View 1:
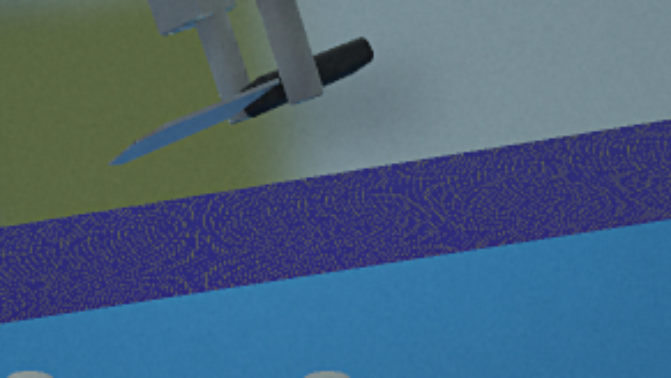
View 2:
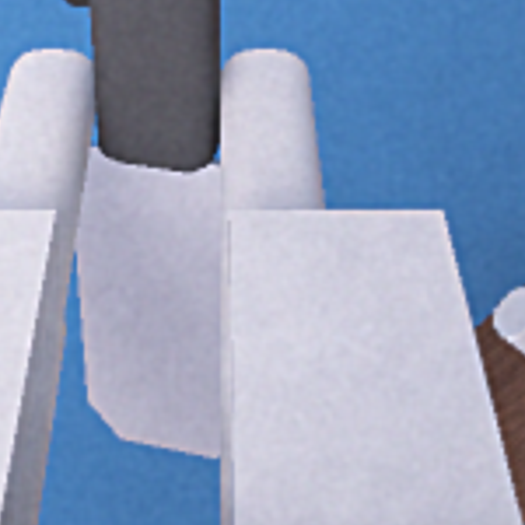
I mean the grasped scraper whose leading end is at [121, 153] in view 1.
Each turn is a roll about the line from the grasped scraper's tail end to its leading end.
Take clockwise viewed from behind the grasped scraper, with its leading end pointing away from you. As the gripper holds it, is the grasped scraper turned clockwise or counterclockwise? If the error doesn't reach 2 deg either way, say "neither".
clockwise
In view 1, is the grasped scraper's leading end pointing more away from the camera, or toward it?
toward
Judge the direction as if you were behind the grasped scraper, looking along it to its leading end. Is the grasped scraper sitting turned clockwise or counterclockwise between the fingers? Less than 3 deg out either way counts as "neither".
clockwise
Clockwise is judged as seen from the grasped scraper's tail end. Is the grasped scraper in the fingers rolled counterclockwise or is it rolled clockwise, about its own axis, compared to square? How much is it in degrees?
clockwise, 13 deg
